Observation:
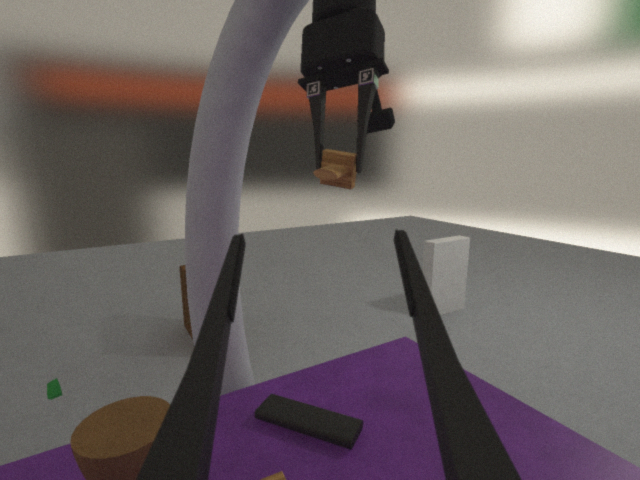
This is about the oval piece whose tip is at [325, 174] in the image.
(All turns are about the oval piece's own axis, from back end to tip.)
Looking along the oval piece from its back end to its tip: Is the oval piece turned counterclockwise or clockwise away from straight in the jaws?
counterclockwise
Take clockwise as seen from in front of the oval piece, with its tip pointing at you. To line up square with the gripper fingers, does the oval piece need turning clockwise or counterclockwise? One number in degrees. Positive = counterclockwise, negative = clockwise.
16
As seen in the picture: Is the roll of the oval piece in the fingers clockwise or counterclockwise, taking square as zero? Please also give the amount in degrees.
16° clockwise
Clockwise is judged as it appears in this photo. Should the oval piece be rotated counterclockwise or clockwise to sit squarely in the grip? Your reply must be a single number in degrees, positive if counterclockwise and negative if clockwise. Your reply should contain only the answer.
16
